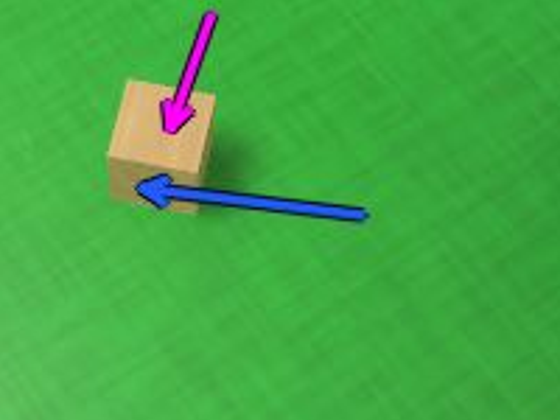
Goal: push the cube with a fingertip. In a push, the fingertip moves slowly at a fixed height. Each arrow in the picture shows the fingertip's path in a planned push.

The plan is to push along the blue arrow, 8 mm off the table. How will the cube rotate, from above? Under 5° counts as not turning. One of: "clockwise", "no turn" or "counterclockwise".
clockwise
